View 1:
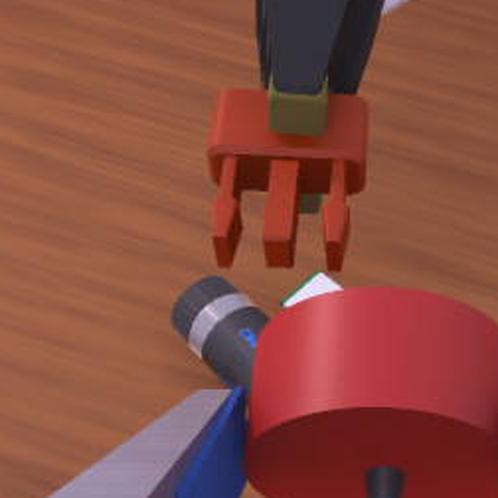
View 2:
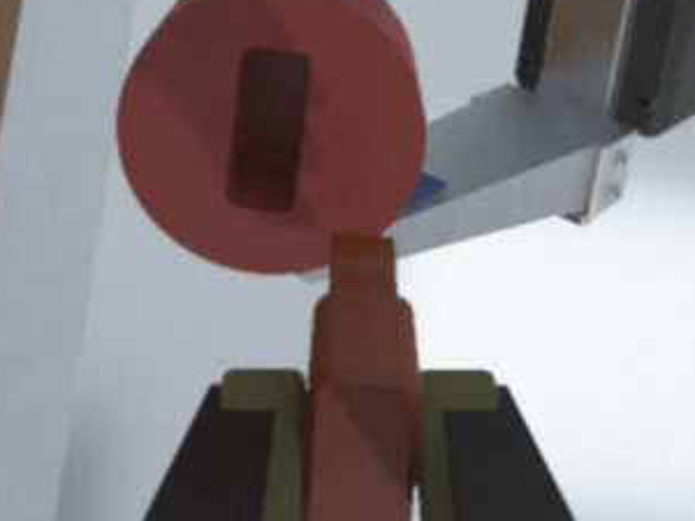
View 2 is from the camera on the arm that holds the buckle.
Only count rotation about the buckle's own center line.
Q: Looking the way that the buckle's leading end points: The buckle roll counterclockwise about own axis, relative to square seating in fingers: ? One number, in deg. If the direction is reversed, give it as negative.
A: -3
